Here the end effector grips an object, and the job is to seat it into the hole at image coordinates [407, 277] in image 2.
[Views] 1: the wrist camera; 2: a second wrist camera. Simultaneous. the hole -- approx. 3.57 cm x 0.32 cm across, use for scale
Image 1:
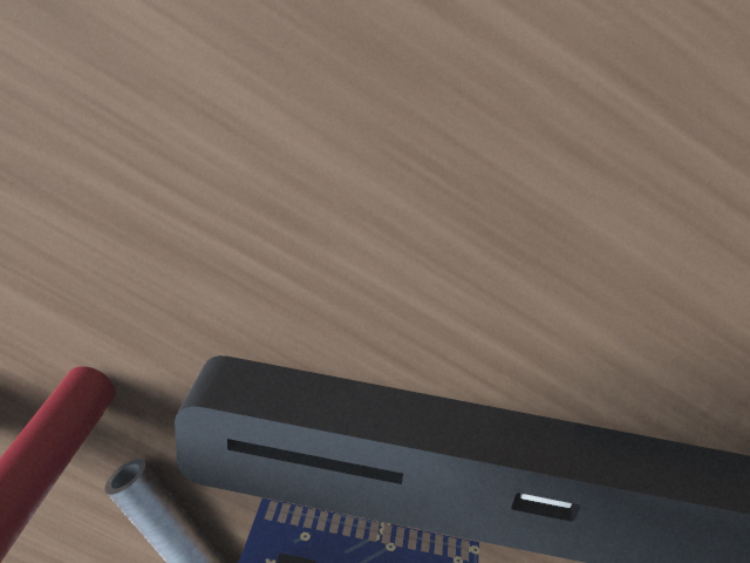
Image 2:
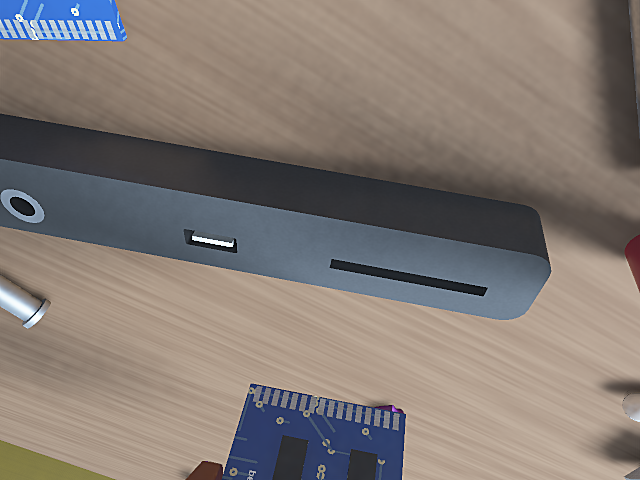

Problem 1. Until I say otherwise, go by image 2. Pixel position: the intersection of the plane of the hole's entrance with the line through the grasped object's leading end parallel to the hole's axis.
[343, 310]
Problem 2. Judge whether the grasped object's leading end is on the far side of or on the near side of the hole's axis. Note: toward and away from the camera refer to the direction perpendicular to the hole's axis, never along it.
far side
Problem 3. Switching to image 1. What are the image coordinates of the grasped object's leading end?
[369, 522]
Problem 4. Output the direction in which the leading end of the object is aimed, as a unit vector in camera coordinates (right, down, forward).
[0.14, -0.49, 0.86]
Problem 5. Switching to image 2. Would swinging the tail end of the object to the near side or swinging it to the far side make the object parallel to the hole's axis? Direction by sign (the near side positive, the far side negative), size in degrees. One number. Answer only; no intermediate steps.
2
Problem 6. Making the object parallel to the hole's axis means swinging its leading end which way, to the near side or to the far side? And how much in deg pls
far side, 2°
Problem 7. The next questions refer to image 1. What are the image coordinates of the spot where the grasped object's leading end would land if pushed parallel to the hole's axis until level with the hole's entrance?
[388, 413]
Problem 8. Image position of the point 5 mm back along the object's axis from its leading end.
[364, 548]
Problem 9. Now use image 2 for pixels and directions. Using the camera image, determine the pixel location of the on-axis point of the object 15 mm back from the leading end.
[314, 471]
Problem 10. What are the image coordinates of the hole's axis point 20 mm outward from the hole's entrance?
[402, 352]
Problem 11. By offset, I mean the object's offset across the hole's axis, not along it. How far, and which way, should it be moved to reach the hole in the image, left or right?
14.0 mm right
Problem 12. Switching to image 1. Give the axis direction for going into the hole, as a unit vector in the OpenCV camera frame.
[0.14, -0.53, 0.84]
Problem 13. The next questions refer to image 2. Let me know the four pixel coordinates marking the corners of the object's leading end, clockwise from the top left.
[250, 382], [406, 413], [404, 416], [251, 386]
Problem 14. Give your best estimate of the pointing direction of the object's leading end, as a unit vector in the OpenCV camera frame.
[0.17, -0.72, 0.68]
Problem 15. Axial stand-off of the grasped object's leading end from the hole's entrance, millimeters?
24.5 mm
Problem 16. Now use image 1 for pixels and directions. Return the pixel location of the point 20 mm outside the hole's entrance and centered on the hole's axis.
[289, 546]
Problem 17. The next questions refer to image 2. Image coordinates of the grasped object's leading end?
[327, 399]
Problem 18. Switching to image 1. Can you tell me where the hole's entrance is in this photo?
[314, 461]
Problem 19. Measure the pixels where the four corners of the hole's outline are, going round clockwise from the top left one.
[227, 438], [404, 473], [401, 484], [227, 449]
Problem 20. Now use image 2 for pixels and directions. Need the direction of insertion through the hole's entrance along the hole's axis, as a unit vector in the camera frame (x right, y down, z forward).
[0.17, -0.69, 0.70]
